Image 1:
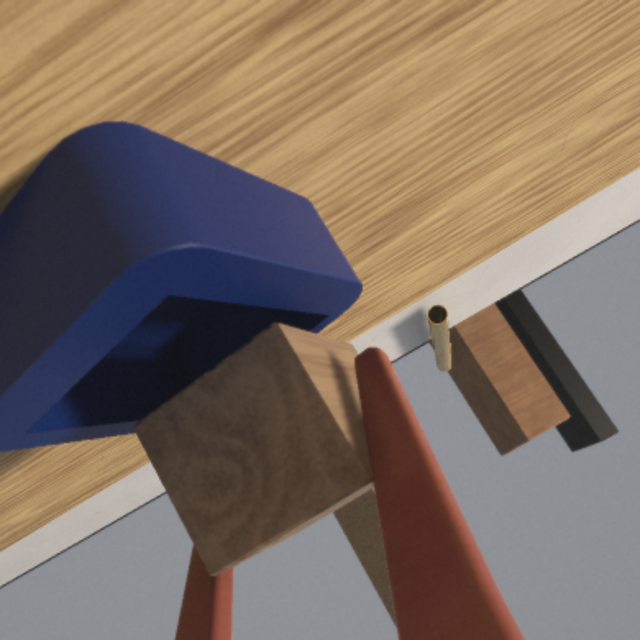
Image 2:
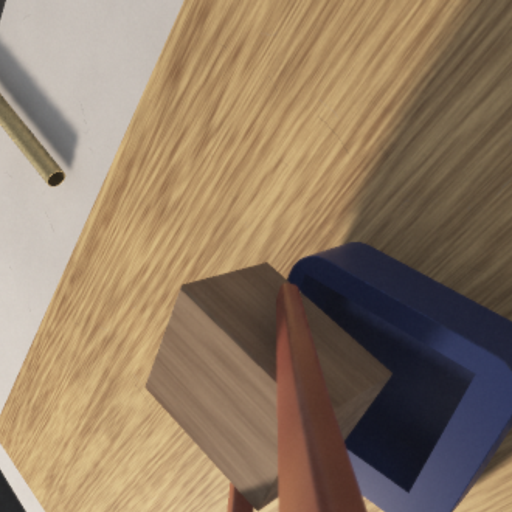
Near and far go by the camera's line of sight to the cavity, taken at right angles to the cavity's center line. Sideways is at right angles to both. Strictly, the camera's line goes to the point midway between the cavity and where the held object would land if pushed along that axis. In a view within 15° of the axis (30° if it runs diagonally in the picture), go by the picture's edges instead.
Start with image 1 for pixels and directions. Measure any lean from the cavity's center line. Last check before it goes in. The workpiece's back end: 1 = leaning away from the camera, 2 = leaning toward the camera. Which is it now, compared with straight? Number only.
1

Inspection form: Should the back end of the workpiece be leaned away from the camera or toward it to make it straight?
The back end should be leaned 2° toward the camera.

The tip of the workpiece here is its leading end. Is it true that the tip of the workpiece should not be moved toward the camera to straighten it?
Yes

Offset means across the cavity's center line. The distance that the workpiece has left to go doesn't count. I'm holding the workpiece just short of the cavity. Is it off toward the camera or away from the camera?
It's off away from the camera.

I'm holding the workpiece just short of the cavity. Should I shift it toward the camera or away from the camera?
I should shift it toward the camera.

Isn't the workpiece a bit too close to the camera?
No

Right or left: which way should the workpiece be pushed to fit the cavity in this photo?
It should be pushed to the left.

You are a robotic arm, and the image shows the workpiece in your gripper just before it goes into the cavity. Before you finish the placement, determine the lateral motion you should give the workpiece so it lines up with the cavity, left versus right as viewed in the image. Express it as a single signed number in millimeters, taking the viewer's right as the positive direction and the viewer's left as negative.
-10.9 mm
